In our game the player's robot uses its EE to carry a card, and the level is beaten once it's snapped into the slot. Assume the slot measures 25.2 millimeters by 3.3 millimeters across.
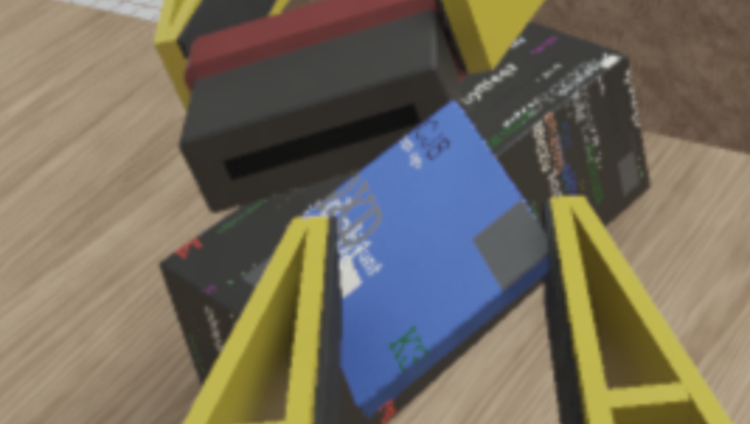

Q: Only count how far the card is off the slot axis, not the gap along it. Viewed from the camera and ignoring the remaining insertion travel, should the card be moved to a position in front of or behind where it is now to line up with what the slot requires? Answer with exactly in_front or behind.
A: behind

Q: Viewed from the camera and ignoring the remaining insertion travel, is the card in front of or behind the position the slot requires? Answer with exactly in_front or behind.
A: in_front

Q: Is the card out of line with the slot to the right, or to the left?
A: right

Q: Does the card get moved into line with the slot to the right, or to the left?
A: left

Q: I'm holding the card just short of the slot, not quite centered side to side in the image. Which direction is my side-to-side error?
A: Rightward.

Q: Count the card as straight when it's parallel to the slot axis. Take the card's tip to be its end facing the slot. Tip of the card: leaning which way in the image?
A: Left

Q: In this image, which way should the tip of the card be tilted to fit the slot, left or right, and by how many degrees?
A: Right, 16 degrees

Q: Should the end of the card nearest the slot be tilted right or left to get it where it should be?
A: right

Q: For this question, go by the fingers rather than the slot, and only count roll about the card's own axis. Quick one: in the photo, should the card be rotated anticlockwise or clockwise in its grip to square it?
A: It should be rotated clockwise in its grip.

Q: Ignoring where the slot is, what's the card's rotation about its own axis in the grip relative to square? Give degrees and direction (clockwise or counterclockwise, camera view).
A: 30° counterclockwise

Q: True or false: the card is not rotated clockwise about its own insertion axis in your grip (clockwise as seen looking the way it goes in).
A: True

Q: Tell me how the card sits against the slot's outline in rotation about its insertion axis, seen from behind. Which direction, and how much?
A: Counterclockwise, 14 degrees

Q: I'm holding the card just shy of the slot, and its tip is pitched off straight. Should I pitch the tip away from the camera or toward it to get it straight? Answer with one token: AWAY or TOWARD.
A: TOWARD

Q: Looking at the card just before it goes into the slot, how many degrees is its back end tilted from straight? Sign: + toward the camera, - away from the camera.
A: +7°

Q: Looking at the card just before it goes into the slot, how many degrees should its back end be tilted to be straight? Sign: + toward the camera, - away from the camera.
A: -7°
